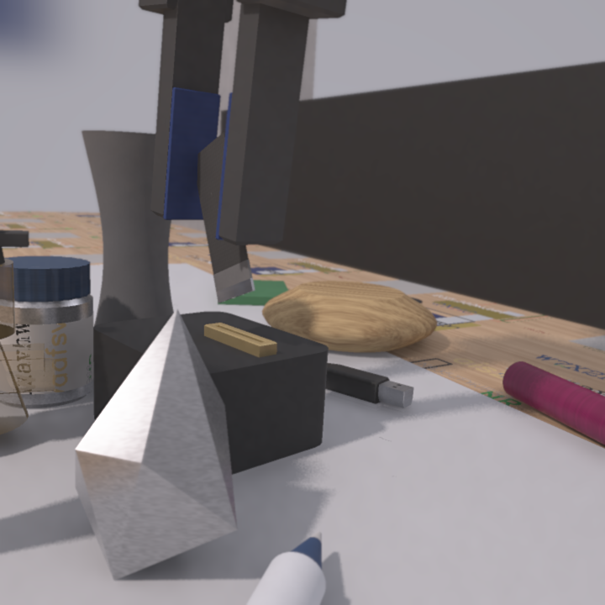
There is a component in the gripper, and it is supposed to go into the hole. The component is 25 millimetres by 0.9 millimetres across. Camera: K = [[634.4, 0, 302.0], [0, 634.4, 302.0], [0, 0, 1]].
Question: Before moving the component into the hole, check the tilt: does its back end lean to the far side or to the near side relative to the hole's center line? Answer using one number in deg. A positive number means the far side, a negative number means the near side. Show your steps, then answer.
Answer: If it were straight, the component would be seen about 79° from end-on
It's seen about 95° from end-on
Its back end leans 95 - 79 = 16° to the far side, so its leading end points to the near side
Answer: 16
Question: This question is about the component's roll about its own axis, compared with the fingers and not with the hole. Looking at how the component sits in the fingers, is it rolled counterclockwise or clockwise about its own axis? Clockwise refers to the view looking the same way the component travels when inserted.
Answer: Clockwise
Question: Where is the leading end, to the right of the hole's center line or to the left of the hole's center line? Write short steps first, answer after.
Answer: Leading end at (235, 297), hole at (239, 332)
Gap along the axis ≈ 11.6 mm
Pushed straight in, it lands at (234, 331)
Its miss has a component of 4.8 px left
Scale that way ≈ 3.01 px/mm
Offset = 4.8 / 3.01 = 1.6 mm
Answer: Left
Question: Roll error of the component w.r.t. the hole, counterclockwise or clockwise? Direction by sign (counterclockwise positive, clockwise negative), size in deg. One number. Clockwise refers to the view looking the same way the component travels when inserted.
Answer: -7
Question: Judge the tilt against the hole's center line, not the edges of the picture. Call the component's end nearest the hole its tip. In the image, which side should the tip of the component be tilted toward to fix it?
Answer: Left
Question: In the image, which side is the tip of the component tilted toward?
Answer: Right
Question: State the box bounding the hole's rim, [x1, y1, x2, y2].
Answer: [214, 324, 266, 342]
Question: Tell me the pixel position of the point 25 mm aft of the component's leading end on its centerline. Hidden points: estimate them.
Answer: (222, 223)
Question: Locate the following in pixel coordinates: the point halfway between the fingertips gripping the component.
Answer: (212, 228)
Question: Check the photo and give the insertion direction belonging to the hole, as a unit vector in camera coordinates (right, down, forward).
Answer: [-0.06, 0.98, 0.19]
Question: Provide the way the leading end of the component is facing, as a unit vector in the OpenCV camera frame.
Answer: [0.19, 0.98, -0.06]
